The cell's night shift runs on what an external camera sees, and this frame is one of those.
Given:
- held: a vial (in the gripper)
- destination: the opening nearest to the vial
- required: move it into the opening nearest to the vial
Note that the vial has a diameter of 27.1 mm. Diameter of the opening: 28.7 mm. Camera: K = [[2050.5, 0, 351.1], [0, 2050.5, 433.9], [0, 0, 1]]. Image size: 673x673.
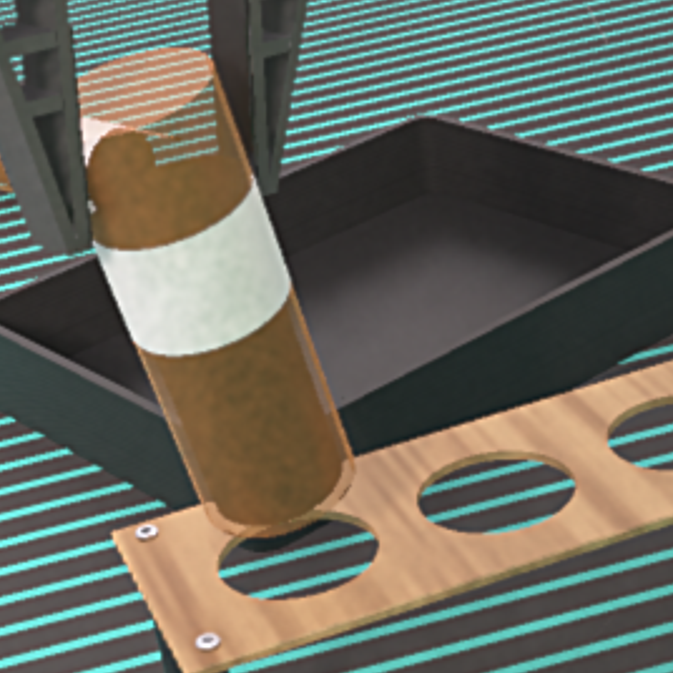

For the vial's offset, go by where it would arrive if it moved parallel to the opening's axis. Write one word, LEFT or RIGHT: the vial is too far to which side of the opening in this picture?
LEFT
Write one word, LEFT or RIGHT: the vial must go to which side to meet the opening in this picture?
RIGHT
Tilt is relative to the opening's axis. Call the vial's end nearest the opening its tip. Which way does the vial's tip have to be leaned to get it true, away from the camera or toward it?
Toward
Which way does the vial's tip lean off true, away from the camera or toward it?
Away
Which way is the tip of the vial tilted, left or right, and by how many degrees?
Right, 9 degrees
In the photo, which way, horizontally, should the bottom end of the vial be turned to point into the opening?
Left
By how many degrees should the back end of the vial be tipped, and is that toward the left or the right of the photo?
9°, toward the right.
